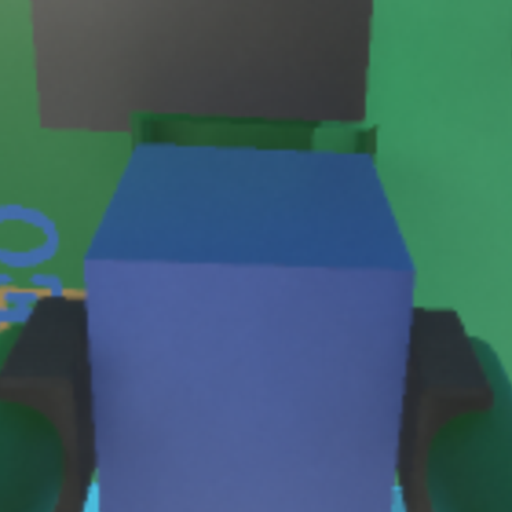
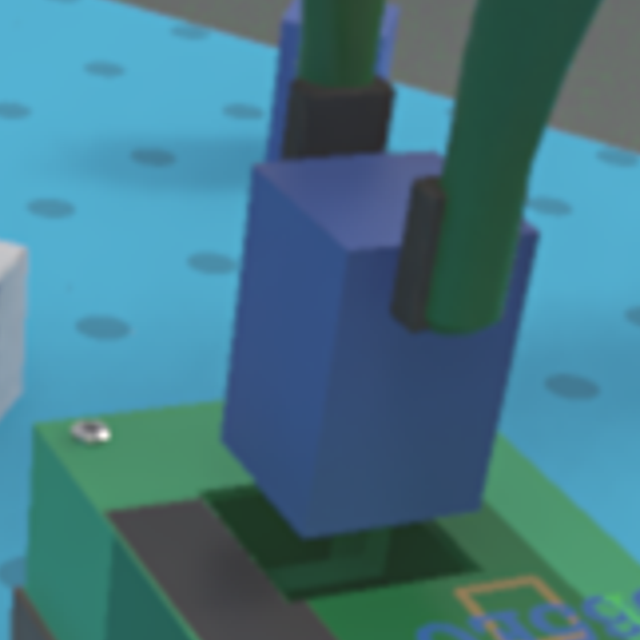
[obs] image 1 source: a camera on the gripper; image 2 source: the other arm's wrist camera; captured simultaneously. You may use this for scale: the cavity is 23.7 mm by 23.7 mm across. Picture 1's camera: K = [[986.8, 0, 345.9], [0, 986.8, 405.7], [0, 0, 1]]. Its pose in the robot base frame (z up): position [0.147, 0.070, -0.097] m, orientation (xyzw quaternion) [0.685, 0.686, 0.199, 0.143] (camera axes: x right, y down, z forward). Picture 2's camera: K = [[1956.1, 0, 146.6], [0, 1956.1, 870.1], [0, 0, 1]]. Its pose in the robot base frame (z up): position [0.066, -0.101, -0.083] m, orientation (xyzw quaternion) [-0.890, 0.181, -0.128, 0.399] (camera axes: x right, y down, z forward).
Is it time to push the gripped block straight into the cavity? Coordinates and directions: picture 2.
Yes. It's lined up and straight, so slide it straight in.

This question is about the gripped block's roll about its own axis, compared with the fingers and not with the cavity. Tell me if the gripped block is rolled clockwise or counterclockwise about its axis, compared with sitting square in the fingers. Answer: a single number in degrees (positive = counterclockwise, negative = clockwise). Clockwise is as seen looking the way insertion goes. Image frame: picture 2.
0.0
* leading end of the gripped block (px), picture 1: (252, 259)
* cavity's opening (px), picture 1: (253, 236)
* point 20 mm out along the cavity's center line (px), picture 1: (251, 305)
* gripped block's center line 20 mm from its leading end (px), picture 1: (251, 338)
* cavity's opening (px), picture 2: (338, 530)
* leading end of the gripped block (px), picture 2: (347, 475)
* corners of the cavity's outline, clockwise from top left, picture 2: (206, 494), (379, 469), (474, 568), (292, 598)
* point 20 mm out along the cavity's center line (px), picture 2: (364, 375)
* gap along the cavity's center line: 7.4 mm
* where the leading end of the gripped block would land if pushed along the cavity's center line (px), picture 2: (338, 530)
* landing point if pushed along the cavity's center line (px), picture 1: (253, 236)
